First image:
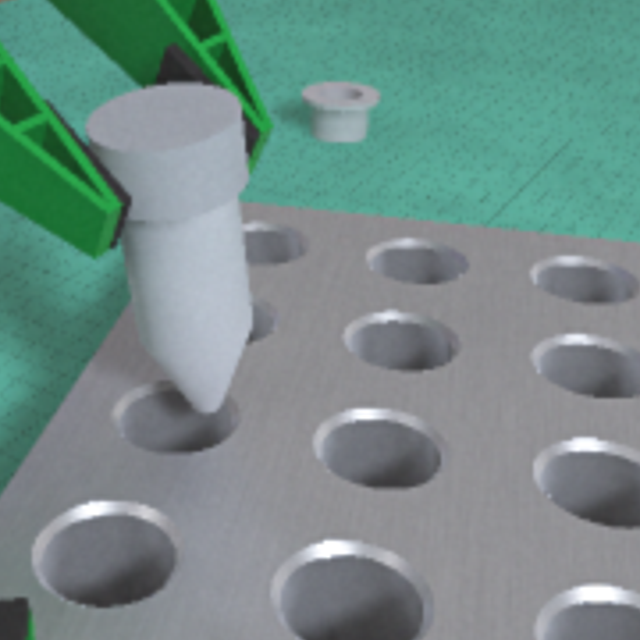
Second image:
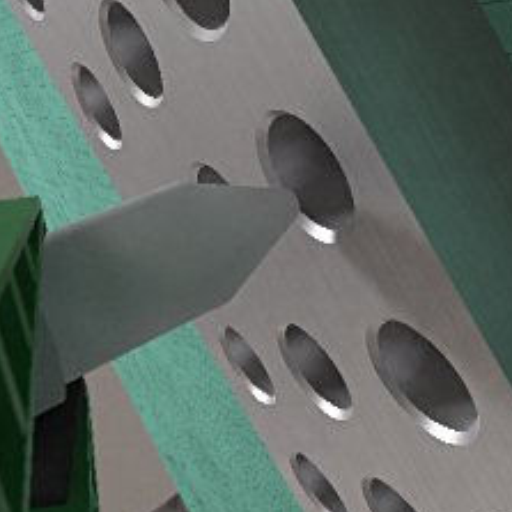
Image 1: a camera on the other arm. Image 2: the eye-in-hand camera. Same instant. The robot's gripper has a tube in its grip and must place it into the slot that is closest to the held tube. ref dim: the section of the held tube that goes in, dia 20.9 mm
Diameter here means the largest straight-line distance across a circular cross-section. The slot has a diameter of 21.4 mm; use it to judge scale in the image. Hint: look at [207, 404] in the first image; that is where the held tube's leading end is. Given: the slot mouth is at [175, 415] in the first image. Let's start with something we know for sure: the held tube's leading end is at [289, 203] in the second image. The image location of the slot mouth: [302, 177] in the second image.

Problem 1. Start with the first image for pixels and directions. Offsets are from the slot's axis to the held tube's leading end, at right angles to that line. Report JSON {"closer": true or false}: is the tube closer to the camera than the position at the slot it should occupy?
{"closer": false}
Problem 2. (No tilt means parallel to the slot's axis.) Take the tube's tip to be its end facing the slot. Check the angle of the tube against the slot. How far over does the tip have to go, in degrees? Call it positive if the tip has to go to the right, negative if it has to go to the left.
-7°
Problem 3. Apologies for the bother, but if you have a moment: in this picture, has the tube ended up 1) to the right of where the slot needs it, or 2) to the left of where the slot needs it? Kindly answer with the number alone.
1
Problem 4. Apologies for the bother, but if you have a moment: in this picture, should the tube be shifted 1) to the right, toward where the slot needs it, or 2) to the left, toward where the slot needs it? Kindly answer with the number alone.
2
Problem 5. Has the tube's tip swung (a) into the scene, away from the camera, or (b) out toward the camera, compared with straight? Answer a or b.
a
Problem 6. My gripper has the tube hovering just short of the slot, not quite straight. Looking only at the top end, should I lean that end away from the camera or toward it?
Away from the camera.
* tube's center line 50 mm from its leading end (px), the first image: [171, 171]
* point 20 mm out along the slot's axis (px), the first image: [174, 323]
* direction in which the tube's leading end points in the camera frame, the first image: [0.13, 0.83, 0.54]
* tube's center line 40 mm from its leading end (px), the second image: [75, 298]
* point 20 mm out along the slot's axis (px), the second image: [203, 238]
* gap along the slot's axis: 1.5 mm
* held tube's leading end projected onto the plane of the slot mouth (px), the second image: [296, 198]
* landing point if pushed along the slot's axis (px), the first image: [207, 410]
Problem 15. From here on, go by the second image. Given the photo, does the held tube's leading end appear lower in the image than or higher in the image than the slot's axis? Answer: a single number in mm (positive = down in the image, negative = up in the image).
2.5
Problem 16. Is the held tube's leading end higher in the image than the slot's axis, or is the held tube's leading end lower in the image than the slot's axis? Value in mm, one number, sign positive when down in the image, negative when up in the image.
2.5
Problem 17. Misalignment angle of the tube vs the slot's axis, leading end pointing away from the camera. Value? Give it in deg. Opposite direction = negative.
6
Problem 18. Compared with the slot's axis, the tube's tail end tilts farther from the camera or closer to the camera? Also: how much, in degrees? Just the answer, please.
closer, 6°
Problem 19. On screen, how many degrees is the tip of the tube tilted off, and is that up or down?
7°, down
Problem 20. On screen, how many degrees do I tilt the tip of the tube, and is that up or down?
7°, up
